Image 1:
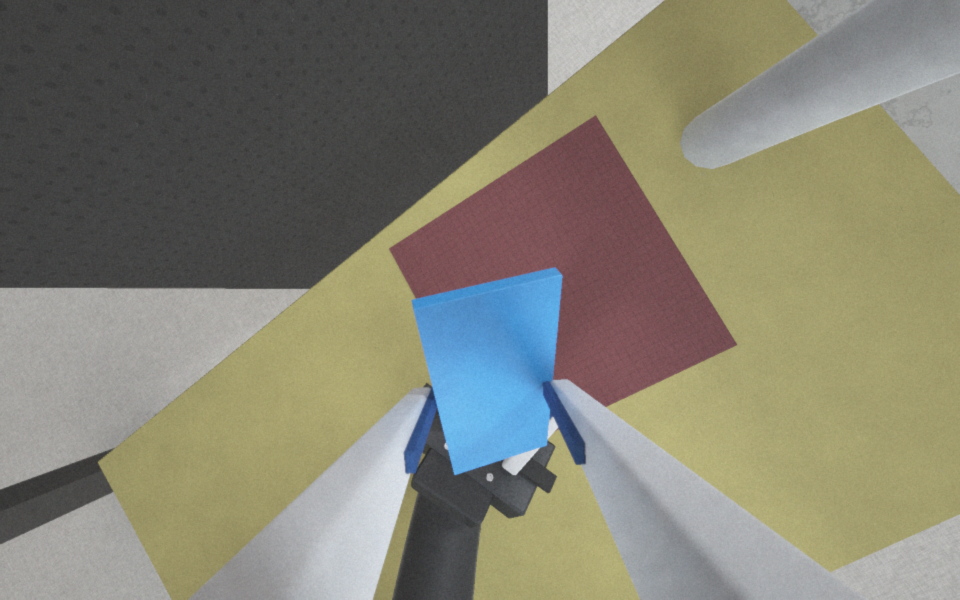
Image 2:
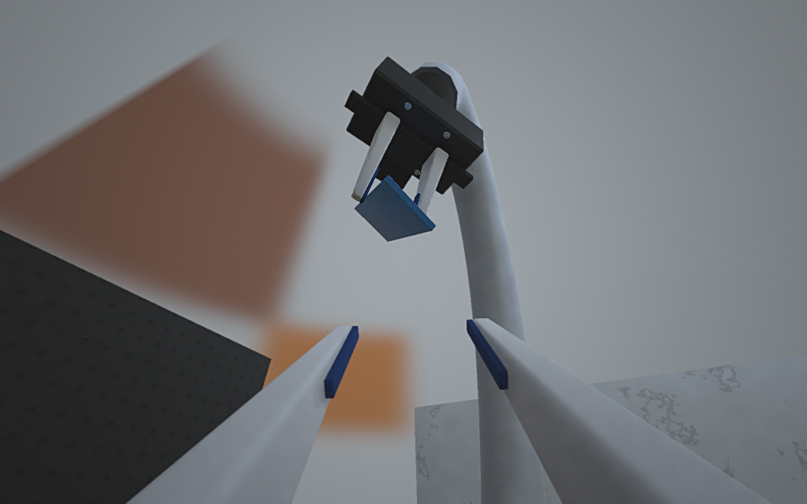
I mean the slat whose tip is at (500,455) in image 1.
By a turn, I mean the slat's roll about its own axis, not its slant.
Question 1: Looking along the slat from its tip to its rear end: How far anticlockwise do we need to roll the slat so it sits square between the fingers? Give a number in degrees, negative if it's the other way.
15
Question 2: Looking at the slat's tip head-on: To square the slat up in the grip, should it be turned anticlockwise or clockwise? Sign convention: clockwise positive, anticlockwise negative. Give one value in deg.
-15
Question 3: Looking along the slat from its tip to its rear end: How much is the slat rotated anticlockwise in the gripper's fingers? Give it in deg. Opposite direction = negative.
-15
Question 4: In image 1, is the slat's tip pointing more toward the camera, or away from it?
Away
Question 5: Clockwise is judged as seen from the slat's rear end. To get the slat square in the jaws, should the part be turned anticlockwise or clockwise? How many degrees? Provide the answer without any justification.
Clockwise, 15°
